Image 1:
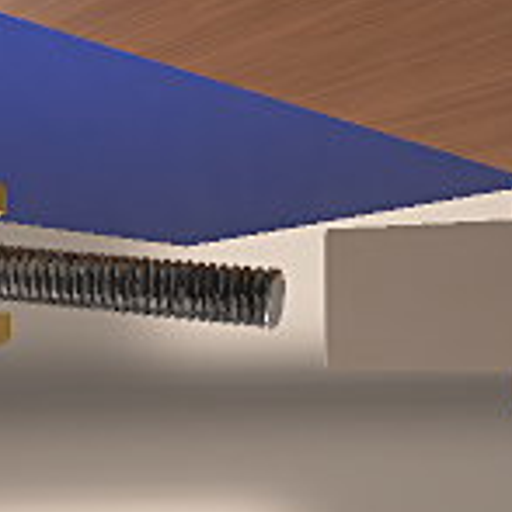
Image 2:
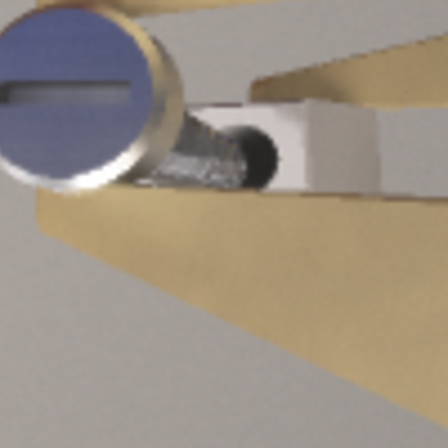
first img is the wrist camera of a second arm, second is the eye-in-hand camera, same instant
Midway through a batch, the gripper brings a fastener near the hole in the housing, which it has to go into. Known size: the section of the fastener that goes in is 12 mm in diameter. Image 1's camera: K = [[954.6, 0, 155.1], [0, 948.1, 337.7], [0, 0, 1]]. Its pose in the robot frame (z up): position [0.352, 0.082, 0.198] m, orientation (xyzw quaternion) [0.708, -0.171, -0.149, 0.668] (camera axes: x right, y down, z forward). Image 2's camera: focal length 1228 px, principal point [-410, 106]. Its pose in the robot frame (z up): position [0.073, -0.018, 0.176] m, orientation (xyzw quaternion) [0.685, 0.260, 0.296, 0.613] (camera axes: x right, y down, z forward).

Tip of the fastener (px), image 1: [278, 299]
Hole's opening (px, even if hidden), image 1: [340, 290]
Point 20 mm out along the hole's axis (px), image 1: [235, 293]
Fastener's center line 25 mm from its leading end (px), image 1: [152, 287]
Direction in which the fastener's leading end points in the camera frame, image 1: [0.93, 0.11, -0.34]
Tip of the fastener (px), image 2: [207, 166]
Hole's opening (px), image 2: [239, 159]
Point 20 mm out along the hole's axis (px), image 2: [201, 159]
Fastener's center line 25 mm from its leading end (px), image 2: [171, 148]
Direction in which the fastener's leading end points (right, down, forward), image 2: [0.61, 0.15, 0.78]
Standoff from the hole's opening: 12.2 mm
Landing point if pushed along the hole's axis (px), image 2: [230, 166]
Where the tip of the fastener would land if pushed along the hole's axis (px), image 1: [342, 297]
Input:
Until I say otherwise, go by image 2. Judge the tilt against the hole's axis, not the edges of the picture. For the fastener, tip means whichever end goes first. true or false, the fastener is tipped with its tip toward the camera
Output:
false
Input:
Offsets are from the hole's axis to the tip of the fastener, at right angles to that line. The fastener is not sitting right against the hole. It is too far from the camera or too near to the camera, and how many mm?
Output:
Too far from the camera, by 1.4 mm.
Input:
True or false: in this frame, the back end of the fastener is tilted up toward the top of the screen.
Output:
True
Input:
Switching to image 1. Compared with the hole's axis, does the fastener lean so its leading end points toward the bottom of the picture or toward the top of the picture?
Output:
Down
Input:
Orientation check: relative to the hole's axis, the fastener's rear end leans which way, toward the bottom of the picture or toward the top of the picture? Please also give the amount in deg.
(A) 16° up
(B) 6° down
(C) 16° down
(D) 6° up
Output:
D
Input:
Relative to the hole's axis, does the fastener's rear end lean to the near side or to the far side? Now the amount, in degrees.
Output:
6° to the near side
